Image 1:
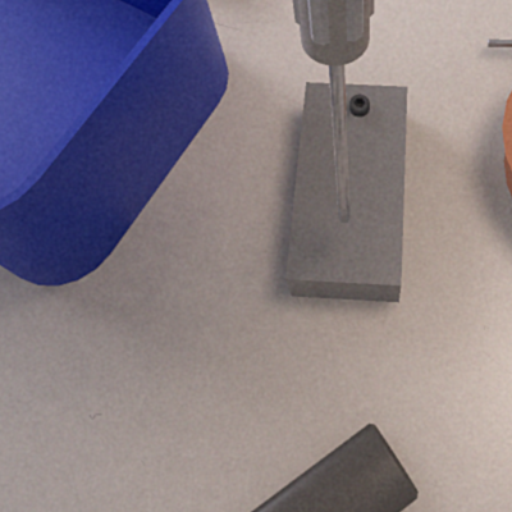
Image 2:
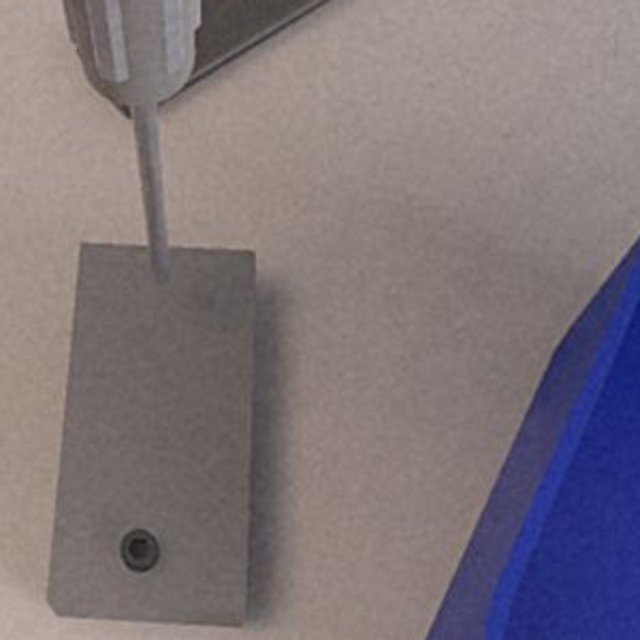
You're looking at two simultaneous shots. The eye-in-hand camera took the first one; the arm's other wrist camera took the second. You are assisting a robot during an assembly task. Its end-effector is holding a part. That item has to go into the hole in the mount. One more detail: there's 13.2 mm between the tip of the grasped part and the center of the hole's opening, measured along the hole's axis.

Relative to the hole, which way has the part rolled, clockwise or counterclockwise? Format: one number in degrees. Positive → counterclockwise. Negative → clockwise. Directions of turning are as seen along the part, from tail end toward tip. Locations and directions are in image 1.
4
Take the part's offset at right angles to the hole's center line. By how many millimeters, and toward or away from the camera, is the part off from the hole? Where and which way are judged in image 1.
41.7 mm toward the camera.
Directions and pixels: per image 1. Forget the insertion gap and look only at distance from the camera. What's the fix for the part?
Move it away from the camera.
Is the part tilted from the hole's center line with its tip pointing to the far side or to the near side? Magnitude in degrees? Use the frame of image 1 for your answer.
4° to the near side
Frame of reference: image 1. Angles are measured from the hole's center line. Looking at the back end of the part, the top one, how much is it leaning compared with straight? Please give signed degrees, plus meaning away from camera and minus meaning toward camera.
+4°
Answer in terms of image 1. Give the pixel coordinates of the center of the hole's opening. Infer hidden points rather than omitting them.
(359, 102)
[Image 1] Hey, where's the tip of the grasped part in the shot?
(344, 218)
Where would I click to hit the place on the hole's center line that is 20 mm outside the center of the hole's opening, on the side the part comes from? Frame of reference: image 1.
(358, 70)
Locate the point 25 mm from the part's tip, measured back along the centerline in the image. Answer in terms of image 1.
(342, 177)
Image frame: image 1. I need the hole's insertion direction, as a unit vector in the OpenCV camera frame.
[0.02, 0.49, 0.87]
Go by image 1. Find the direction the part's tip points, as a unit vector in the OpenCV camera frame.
[0.01, 0.55, 0.84]
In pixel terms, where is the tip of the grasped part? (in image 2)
(161, 277)
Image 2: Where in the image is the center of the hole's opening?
(139, 548)
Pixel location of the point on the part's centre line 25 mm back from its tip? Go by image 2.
(156, 227)
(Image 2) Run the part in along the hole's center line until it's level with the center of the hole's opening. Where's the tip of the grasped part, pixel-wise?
(163, 304)
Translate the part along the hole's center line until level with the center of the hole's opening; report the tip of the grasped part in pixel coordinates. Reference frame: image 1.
(345, 234)
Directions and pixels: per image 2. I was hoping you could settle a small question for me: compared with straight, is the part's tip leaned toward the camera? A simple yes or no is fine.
No
